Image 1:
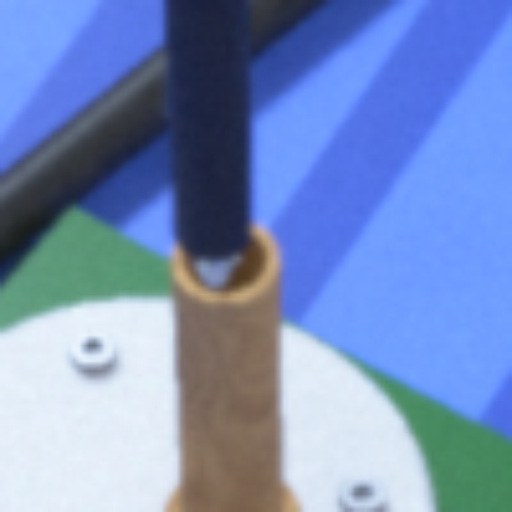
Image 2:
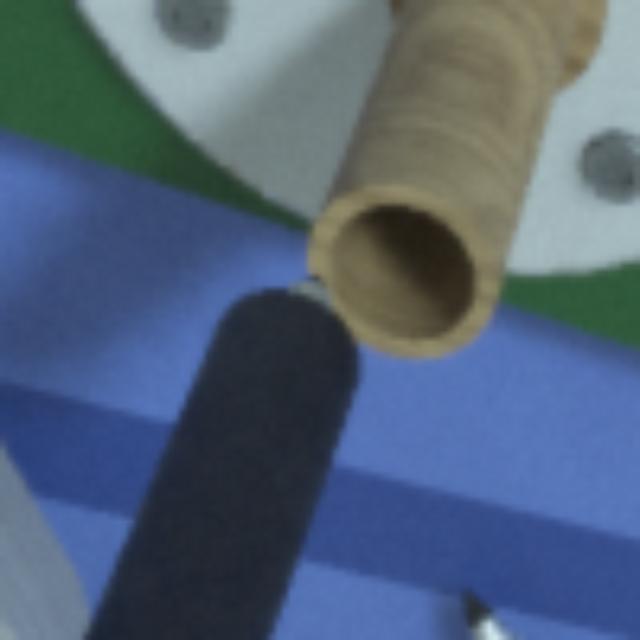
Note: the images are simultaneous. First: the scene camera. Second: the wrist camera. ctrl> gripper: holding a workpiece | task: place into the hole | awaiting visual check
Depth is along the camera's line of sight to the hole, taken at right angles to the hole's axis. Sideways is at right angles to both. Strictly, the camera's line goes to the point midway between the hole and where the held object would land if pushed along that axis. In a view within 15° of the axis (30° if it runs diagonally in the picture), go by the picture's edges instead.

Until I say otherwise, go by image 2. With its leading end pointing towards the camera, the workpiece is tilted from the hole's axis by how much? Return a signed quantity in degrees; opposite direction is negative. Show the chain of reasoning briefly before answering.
If it were straight, the workpiece would be seen about 27° from end-on
It's seen about 27° from end-on
Its back end leans 27 - 27 = 0°
Answer: 0
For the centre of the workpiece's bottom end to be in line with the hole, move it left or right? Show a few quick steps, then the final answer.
Leading end at (316, 281), hole at (403, 273)
Gap along the axis ≈ 1.0 mm
Pushed straight in, it lands at (319, 274)
Its miss has a component of 78.5 px left
Scale that way ≈ 17.81 px/mm
Offset = 78.5 / 17.81 = 4.4 mm
Answer: Right
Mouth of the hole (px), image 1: (225, 259)
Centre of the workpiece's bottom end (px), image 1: (215, 291)
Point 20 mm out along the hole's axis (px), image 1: (222, 136)
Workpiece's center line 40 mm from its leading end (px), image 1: (207, 39)
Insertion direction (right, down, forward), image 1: [0.01, 0.62, 0.78]
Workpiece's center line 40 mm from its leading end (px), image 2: (189, 615)
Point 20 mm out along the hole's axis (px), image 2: (352, 425)
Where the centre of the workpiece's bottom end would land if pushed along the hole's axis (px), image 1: (215, 297)
